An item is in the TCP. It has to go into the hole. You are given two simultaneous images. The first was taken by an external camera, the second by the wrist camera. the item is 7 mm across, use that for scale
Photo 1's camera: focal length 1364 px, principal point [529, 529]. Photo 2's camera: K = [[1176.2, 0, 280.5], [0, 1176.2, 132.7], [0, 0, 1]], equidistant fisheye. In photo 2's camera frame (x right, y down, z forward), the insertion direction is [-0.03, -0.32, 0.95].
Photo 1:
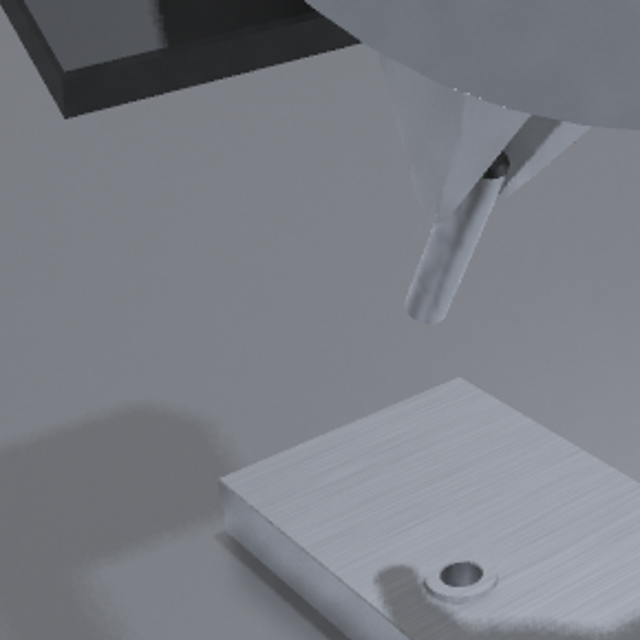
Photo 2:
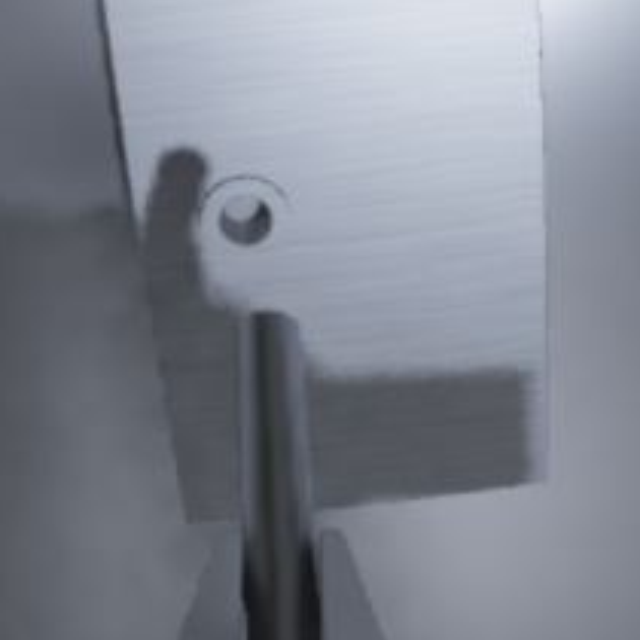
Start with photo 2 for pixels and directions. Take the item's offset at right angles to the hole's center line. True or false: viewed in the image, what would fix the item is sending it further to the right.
False

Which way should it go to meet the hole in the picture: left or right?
Left

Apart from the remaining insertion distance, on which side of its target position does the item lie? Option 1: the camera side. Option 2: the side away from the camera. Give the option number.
1

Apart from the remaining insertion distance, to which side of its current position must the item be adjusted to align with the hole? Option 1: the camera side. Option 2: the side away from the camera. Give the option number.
2

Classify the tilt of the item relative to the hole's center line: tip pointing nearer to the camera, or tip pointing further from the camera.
Nearer

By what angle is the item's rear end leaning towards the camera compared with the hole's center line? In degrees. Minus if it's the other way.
-34
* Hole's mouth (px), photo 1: [460, 573]
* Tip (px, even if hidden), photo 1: [424, 310]
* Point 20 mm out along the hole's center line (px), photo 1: [453, 479]
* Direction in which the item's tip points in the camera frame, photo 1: [-0.29, 0.43, 0.85]
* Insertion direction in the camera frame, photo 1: [0.04, 0.81, 0.58]
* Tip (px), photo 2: [266, 319]
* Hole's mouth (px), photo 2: [245, 221]
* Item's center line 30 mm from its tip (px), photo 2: [280, 594]
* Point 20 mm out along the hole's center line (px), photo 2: [246, 280]
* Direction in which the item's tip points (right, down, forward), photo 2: [-0.05, -0.79, 0.61]
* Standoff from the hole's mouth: 47.7 mm
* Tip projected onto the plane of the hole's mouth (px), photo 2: [259, 165]
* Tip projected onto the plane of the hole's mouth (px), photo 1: [446, 546]
